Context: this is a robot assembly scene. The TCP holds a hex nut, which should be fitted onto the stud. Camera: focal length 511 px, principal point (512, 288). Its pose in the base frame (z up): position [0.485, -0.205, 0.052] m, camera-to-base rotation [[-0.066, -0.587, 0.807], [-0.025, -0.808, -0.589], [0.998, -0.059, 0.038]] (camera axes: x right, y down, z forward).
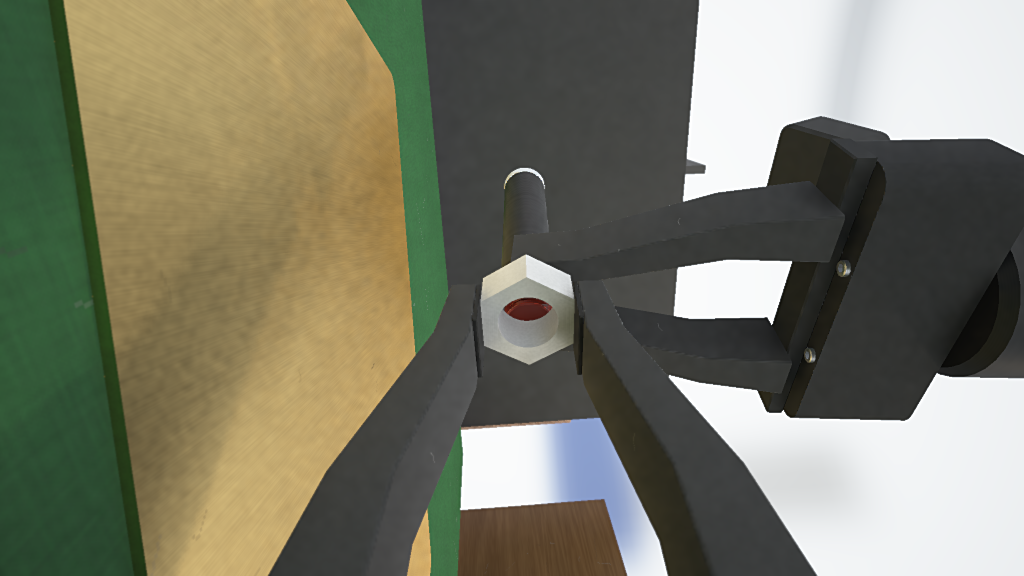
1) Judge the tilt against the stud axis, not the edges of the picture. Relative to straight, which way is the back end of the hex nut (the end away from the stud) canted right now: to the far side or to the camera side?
Camera side

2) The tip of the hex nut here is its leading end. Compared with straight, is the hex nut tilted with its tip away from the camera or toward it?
It's tilted with its tip away from the camera.

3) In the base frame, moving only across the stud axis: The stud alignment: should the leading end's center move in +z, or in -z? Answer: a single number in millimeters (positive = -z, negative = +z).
-0.5

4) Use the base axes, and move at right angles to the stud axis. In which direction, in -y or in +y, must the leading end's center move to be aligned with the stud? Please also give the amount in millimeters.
-y, 10.8 mm

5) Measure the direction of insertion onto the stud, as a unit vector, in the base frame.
[1.00, -0.02, 0.07]

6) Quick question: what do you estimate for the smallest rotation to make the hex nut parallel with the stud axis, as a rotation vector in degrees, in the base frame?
[0, 0, 4]

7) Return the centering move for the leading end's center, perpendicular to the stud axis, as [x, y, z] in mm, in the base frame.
[-0.3, -10.8, 0.5]

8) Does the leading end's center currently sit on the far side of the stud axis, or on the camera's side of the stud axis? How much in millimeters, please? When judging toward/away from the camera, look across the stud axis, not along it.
Camera's side, 10.8 mm

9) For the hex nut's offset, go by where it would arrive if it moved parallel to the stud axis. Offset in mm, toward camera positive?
10.8 mm
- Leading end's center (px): (527, 297)
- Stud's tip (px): (528, 323)
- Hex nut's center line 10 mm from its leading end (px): (527, 316)
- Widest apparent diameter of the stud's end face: 46 px
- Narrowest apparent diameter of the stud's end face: 36 px
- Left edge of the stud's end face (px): (506, 323)
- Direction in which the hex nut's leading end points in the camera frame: [0.01, -0.51, 0.86]
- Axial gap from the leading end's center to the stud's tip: 1.1 mm
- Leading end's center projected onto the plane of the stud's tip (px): (527, 295)
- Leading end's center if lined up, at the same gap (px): (529, 325)
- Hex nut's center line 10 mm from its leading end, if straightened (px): (527, 318)
